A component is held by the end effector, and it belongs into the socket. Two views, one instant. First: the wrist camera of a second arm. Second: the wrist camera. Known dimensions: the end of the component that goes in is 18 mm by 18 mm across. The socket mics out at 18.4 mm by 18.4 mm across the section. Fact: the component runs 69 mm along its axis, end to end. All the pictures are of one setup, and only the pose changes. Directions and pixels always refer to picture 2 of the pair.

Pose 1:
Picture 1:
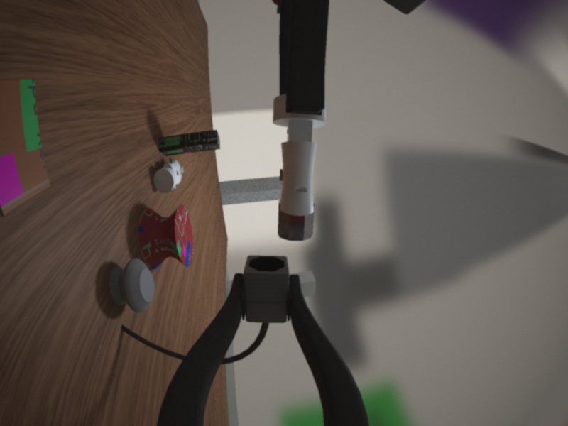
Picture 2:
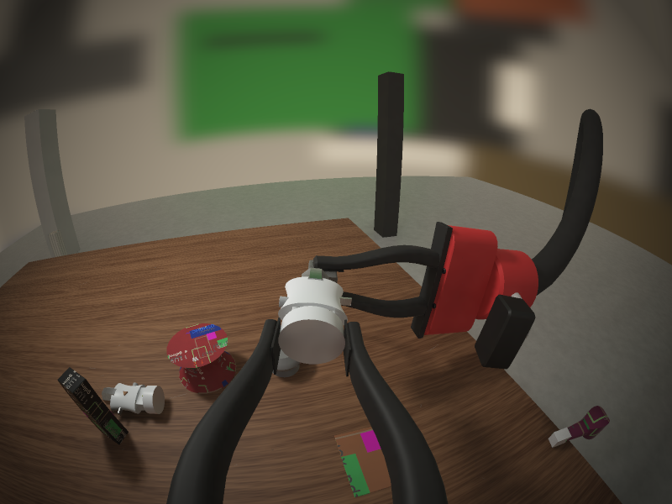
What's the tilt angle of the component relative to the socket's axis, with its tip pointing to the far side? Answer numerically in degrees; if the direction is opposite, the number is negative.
0
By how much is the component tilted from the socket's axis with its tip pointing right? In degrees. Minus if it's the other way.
0
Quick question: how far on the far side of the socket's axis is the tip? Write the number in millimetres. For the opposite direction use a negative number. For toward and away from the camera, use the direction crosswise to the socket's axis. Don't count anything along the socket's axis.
-14.7
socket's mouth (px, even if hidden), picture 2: [321, 289]

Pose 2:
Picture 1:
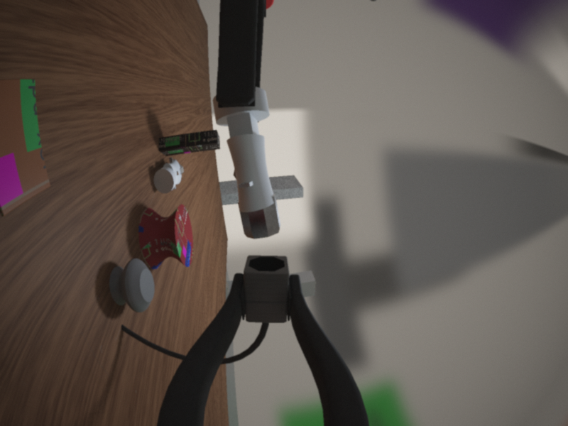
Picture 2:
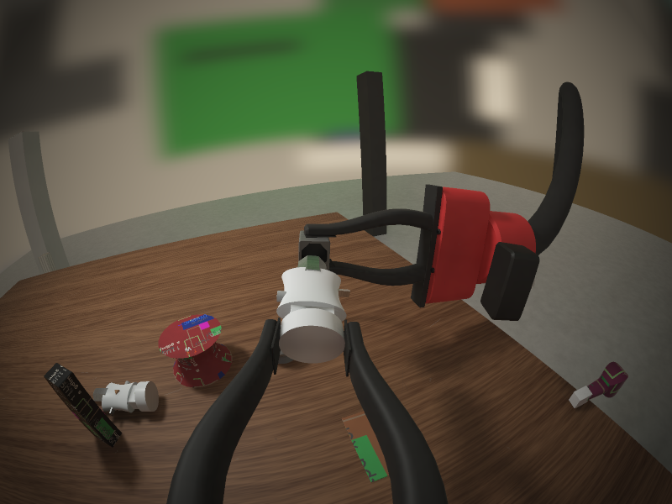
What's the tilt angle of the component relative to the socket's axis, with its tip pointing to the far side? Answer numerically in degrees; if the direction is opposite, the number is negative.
-11
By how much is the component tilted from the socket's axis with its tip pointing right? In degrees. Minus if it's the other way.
2
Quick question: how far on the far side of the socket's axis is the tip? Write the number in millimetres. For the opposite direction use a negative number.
1.7
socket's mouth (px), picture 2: [314, 255]

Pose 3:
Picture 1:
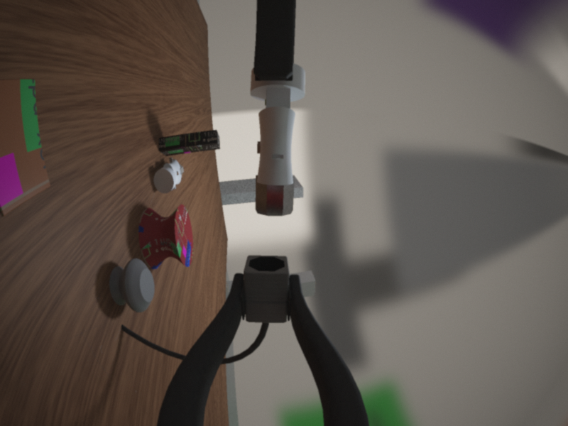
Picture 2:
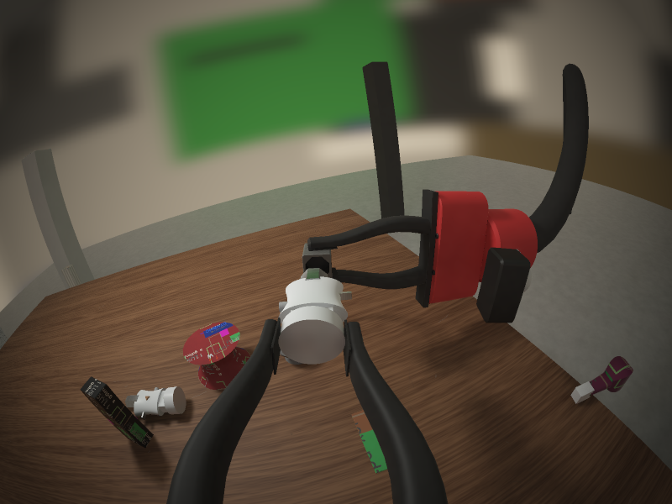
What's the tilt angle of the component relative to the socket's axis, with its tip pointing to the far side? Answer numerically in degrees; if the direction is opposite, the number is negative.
0
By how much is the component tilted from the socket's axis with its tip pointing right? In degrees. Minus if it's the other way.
0
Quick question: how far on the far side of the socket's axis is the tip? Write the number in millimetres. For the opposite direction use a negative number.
-3.0
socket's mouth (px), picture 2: [317, 268]

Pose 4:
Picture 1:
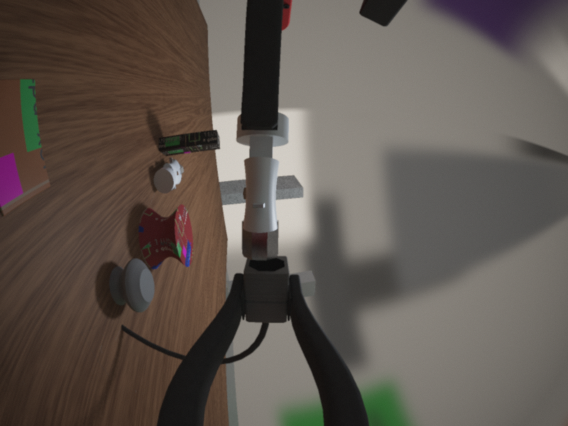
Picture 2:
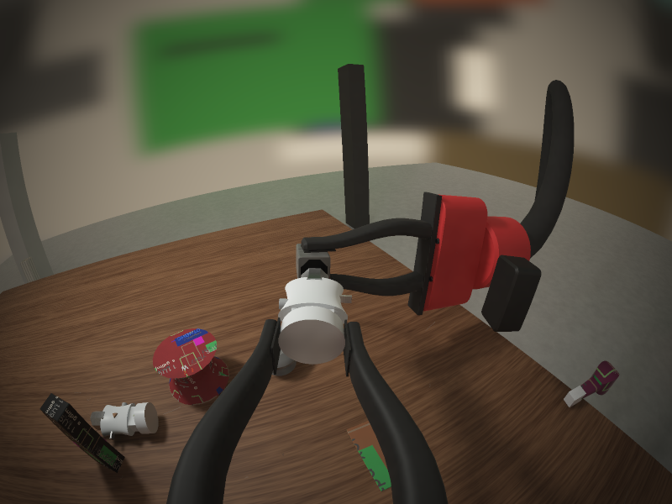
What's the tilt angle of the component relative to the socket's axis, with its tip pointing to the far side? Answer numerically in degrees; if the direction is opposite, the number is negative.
2
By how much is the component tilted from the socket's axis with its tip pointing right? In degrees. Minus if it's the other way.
7
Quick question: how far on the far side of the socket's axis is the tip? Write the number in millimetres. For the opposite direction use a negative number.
3.3
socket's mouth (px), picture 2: [314, 272]

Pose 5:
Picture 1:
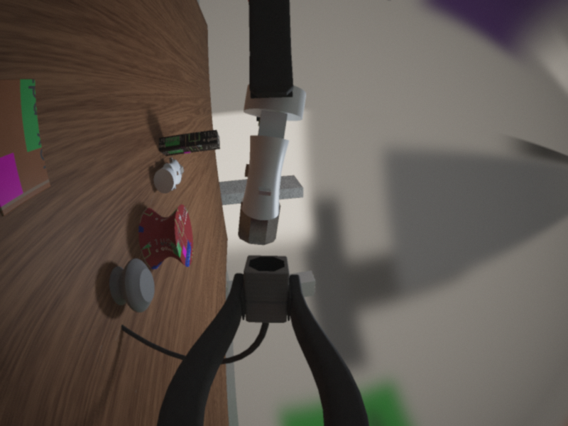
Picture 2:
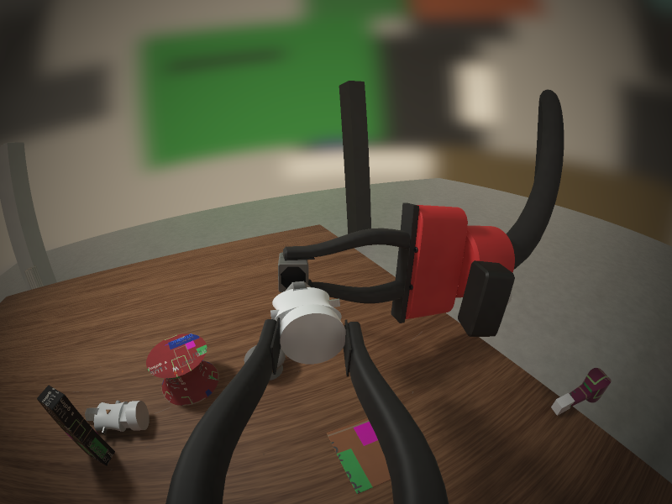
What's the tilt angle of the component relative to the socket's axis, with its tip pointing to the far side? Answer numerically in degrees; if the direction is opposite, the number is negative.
6
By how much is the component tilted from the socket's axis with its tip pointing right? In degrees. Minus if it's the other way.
-4
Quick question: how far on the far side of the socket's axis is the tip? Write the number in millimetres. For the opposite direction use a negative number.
5.3
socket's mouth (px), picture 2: [293, 278]
